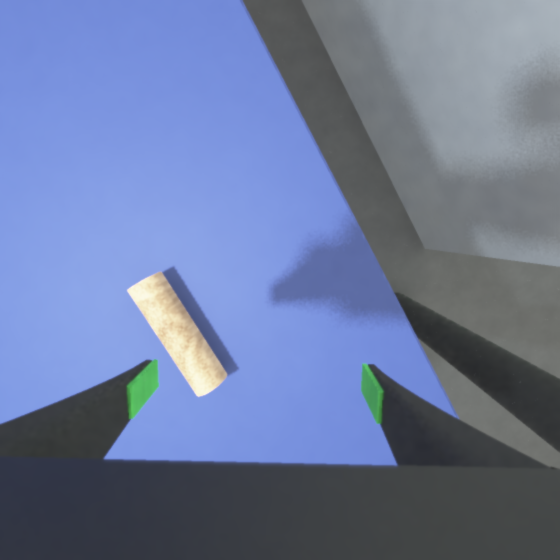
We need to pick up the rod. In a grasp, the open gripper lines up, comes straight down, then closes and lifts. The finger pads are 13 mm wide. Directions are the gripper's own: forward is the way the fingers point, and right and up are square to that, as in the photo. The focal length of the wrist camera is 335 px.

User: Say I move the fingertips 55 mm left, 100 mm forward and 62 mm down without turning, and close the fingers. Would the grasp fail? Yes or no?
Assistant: Yes

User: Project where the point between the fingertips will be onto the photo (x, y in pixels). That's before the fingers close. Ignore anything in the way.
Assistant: (197, 393)
